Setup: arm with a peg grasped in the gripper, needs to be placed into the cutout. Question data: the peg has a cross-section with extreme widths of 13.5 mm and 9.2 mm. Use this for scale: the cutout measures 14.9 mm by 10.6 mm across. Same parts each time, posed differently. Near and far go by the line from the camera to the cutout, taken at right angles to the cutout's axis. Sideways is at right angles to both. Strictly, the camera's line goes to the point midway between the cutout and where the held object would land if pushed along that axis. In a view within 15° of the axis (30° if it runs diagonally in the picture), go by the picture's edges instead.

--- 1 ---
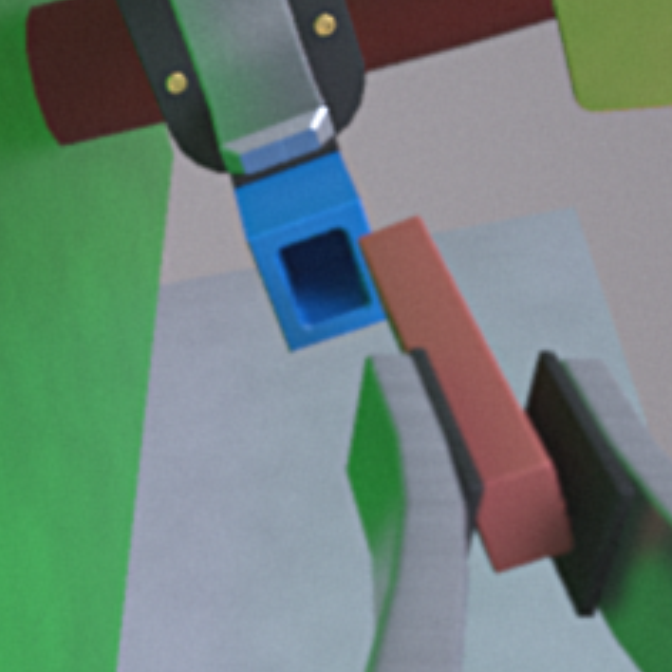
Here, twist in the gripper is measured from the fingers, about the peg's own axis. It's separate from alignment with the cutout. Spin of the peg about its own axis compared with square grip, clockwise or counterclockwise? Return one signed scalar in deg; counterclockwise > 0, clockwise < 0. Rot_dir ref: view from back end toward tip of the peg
+25.7
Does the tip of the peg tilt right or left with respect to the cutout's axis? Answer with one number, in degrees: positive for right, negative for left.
-0.7
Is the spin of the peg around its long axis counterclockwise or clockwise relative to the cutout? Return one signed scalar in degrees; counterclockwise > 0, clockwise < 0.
+1.6
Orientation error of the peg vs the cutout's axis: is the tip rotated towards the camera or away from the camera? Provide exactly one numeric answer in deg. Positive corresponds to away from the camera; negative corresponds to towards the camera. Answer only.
-2.4
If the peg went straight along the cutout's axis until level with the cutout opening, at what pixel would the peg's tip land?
(383, 225)

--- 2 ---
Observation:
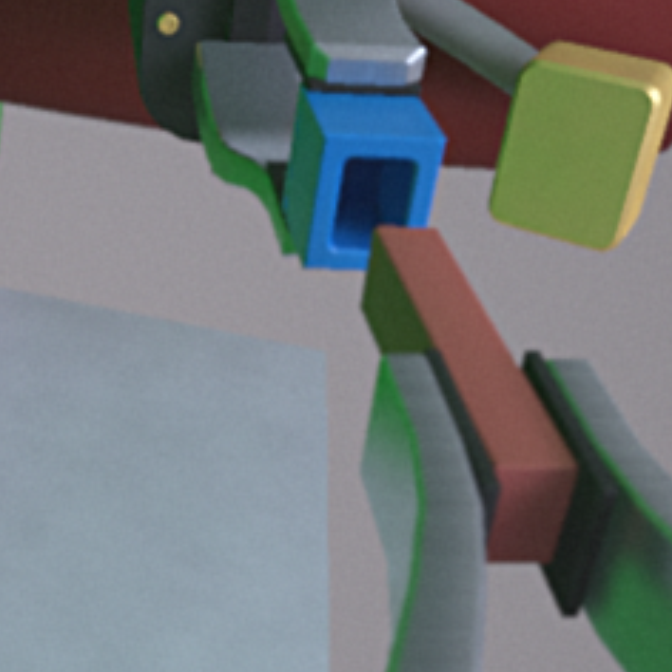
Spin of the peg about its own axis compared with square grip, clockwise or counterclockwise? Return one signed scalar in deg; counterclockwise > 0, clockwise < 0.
0.0
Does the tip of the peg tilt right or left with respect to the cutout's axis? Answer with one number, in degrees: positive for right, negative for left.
-0.8
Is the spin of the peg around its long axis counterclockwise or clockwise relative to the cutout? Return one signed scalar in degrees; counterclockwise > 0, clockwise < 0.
+1.3
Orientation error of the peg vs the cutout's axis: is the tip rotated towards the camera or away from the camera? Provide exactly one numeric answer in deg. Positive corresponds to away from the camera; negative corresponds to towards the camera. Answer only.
-2.6
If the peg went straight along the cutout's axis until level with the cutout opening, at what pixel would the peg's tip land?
(379, 229)

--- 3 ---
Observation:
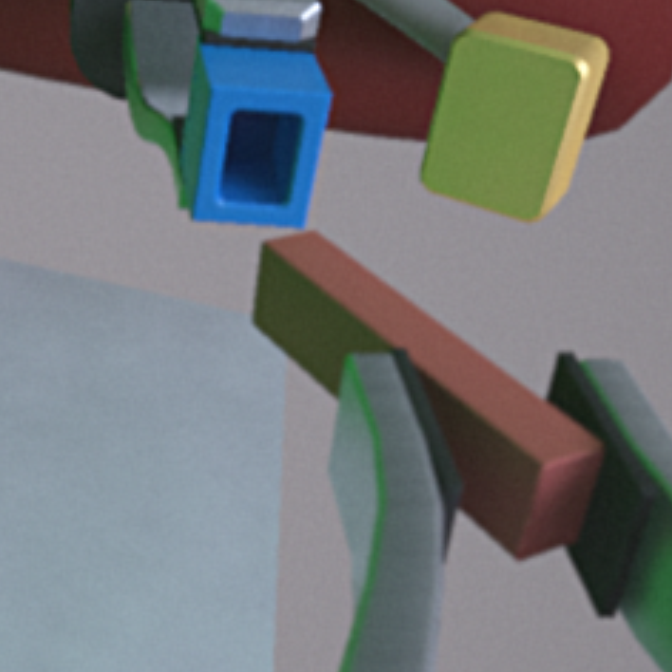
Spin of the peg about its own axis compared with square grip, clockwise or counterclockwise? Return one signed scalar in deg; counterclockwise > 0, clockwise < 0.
-0.1
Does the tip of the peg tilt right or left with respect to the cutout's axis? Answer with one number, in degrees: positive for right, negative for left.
-23.9
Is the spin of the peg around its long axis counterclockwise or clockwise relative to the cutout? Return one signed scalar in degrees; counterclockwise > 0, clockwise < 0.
+3.1
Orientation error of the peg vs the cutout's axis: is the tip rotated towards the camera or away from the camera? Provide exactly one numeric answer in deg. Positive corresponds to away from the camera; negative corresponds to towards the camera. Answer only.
-10.2
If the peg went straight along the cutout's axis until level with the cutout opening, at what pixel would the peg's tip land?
(264, 212)

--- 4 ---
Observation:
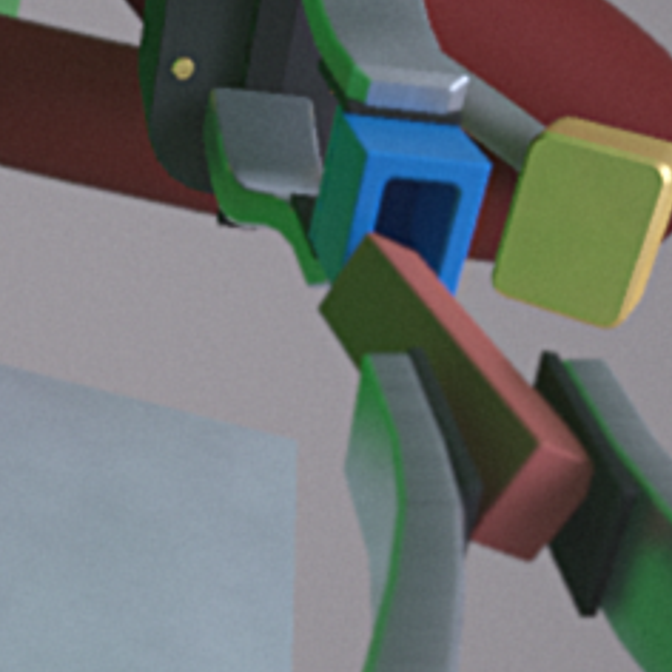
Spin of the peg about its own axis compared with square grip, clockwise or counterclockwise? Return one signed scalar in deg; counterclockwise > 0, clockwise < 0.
-25.9
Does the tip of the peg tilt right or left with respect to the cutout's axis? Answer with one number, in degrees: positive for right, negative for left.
-5.7
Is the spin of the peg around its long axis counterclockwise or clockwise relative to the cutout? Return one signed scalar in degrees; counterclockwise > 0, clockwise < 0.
-20.8
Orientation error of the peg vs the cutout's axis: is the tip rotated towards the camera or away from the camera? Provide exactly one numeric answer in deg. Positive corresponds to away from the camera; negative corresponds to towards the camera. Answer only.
-6.1
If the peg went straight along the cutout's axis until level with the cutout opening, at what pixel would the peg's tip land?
(361, 271)

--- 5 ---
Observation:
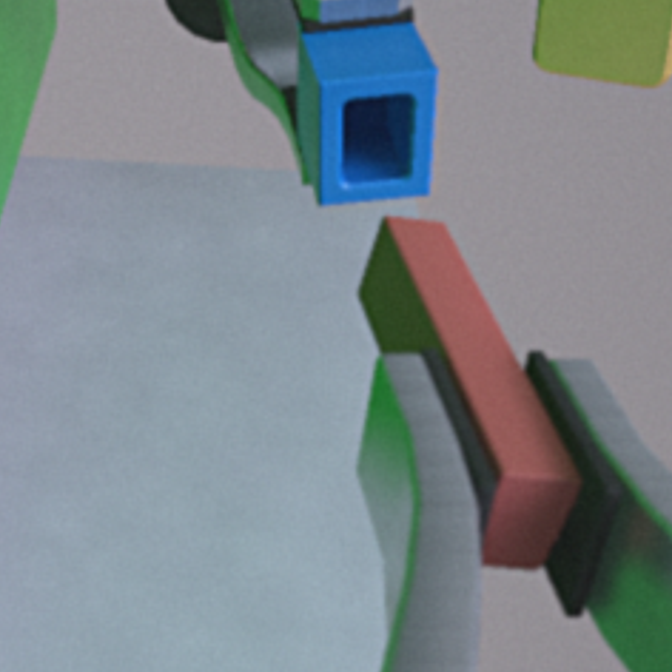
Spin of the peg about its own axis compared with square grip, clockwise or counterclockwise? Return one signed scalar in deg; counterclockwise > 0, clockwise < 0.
-7.3
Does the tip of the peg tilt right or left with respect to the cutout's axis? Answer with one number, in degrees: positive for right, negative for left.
-2.1
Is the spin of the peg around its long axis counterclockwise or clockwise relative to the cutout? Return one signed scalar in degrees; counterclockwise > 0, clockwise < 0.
-15.2
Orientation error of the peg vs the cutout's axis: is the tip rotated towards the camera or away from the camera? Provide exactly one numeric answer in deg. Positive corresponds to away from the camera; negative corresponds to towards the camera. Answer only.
+1.2
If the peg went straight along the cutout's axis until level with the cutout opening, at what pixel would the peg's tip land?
(364, 166)

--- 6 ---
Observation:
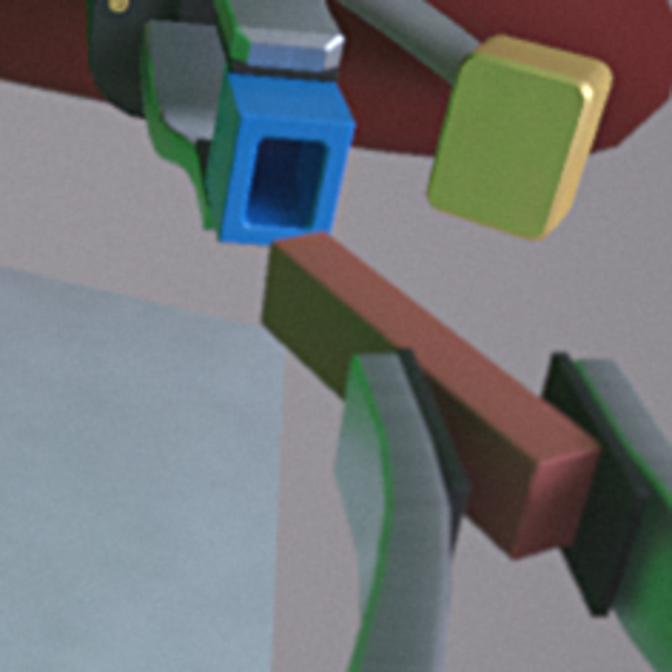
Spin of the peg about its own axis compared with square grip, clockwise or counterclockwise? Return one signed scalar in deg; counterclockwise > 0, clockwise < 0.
0.0
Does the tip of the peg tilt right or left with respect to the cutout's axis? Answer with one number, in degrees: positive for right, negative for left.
-21.6
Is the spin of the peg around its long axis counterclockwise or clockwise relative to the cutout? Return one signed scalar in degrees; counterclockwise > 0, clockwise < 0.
+3.7
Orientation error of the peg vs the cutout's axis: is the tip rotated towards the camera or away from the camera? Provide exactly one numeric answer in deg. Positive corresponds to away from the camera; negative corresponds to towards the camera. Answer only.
-9.2
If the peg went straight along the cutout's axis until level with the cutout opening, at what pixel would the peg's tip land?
(268, 198)

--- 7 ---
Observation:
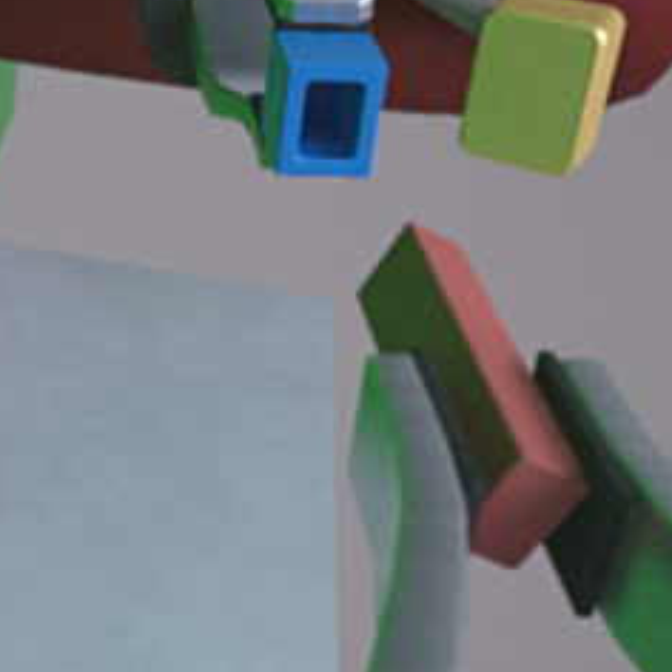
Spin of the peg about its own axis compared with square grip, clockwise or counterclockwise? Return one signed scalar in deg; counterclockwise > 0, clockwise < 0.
-25.3
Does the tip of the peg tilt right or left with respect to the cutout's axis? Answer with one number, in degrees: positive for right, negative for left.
0.0
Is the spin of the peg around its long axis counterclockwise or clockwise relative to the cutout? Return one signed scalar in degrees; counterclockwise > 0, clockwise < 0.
-25.3
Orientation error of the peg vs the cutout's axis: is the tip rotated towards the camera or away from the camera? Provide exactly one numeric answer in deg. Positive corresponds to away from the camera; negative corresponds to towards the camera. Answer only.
0.0
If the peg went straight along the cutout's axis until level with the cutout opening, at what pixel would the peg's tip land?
(333, 107)

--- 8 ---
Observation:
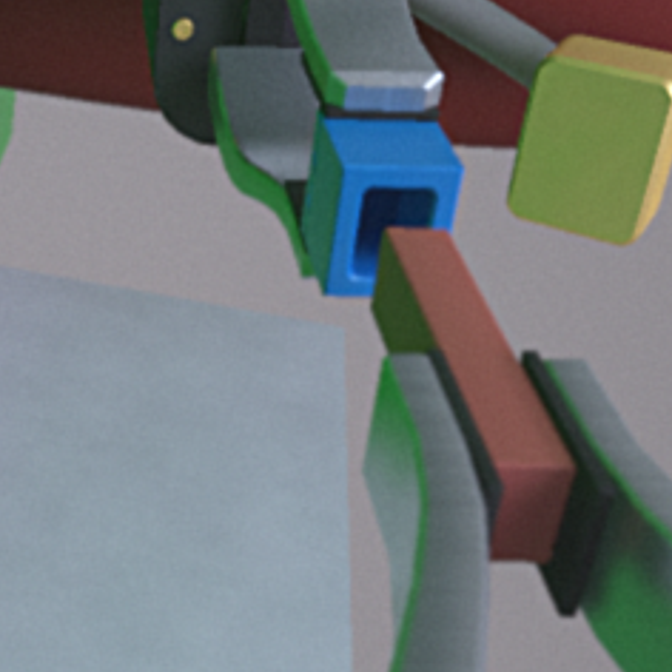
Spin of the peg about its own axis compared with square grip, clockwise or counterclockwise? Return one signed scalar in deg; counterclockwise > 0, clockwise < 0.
0.0
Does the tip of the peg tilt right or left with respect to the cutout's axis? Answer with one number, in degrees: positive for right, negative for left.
0.0
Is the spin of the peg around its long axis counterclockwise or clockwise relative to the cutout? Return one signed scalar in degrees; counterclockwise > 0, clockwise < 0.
0.0
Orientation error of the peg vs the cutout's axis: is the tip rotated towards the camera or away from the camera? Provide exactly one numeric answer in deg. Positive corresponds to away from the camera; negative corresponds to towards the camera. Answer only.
0.0
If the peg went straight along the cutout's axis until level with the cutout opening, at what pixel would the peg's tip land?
(392, 235)
